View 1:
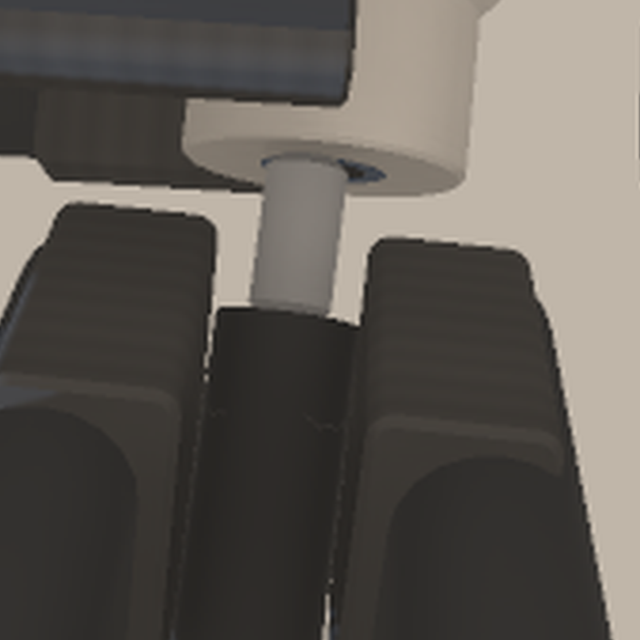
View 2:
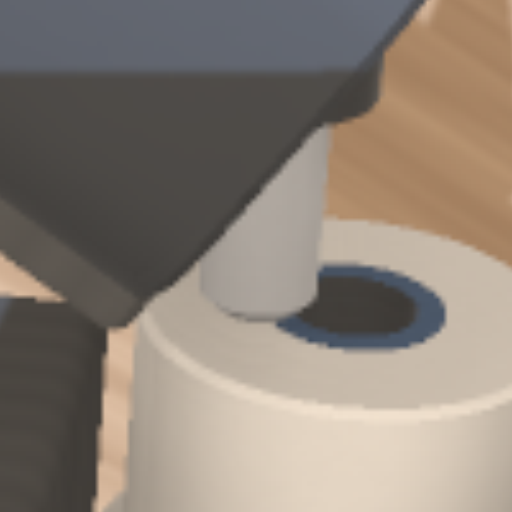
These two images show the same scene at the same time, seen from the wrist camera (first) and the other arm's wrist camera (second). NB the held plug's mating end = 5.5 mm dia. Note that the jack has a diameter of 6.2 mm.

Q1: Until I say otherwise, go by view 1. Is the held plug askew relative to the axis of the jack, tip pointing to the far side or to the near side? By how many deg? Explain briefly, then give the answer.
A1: If it were straight, the held plug would be seen about 79° from end-on
It's seen about 78° from end-on
Its tail end leans 79 - 78 = 1° to the near side, so its tip points to the far side
Answer: far side, 1°

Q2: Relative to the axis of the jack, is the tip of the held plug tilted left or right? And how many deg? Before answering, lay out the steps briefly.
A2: Tip at (309,158)
30 mm back along its center line: (249,617)
If it were straight, that would be at (258,618)
The difference has a component of 9.1 px left
At about 15.75 px/mm, that's 9.1 / 15.75 = 0.6 mm
Its tail end leans asin(0.6 / 30) = 1° that way, so its tip points right
Answer: right, 1°

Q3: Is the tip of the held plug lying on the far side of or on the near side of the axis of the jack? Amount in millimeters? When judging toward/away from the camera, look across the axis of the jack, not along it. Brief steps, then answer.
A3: View 1: tip at (309,158), jack at (323,169)
View 2: tip at (256,302), jack at (352,306)
Let g be the gap along the axis, d the offset away from view 1's camera, and s the offset to the right in view 1
s ≈ -1.0 mm
In view 1 it looks -0.7 mm out along the axis: 0.98 g + 0.19 d = -0.7
In view 2 it looks -4.5 mm across the axis (right is positive): 1.0 d - 0.01 s = -4.5
Solving: g = 0.2 mm, d = -4.5 mm
Answer: near side, 4.5 mm
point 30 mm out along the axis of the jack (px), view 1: (274,612)
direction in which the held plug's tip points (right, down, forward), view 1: [0.12, -0.96, 0.25]
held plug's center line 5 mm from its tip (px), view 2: (263,205)
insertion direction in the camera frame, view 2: [-0.10, 0.92, 0.37]
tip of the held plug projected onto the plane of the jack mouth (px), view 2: (256,306)
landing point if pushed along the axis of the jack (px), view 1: (309,155)

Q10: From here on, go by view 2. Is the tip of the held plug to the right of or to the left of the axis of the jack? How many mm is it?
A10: left, 4.5 mm

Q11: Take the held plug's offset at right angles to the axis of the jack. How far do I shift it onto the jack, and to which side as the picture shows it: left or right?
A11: 4.5 mm to the right
